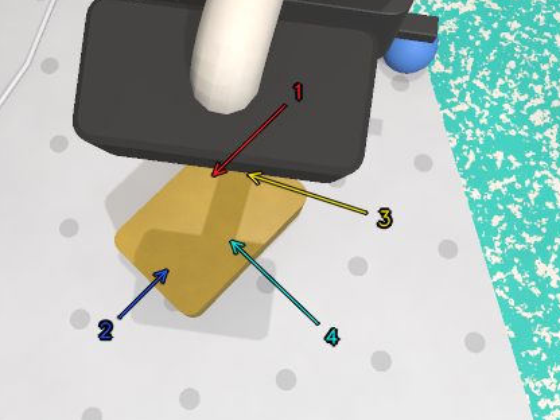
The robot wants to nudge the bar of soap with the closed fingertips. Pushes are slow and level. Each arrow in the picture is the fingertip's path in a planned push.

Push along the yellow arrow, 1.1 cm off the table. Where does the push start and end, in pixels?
From (366, 212) to (249, 174)

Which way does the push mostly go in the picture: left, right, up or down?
left

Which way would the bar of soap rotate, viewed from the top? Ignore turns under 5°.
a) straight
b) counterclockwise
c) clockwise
b
